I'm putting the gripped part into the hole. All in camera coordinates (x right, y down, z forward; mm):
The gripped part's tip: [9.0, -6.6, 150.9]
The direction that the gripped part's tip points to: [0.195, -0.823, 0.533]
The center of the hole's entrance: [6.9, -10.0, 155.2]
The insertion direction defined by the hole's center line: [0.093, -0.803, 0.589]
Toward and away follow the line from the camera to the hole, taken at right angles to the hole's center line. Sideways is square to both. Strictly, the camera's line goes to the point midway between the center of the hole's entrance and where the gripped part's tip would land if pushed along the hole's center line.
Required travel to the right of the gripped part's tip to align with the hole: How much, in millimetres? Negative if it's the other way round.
-2.6
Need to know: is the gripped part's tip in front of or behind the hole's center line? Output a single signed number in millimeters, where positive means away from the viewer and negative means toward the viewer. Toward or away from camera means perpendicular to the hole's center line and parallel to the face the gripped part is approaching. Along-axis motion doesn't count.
-1.5
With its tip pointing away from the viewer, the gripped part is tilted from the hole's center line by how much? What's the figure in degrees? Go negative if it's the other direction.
-3
